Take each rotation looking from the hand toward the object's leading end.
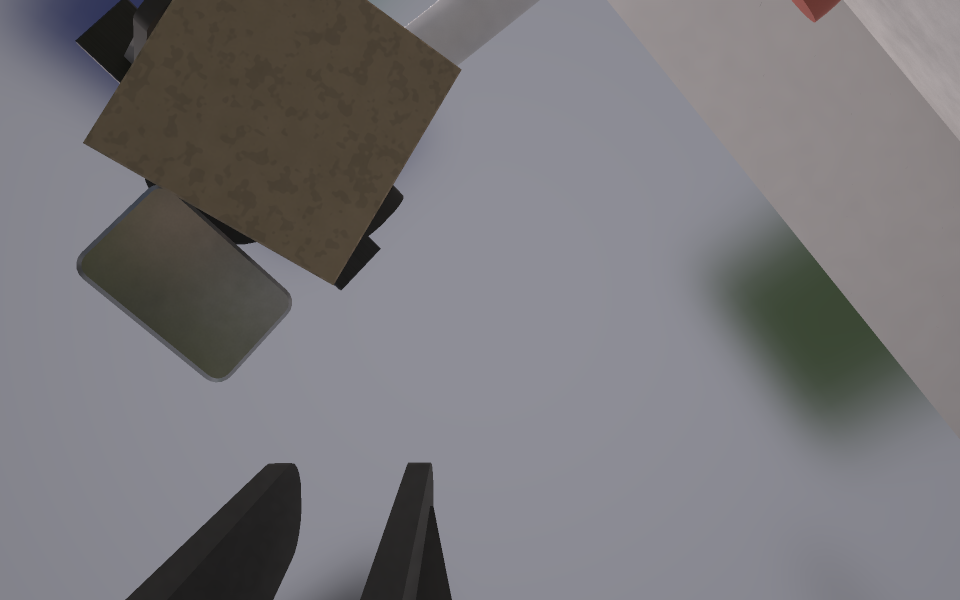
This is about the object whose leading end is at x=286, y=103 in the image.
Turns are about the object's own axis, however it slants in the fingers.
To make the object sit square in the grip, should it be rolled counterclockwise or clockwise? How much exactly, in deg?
13° counterclockwise
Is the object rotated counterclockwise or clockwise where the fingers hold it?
clockwise
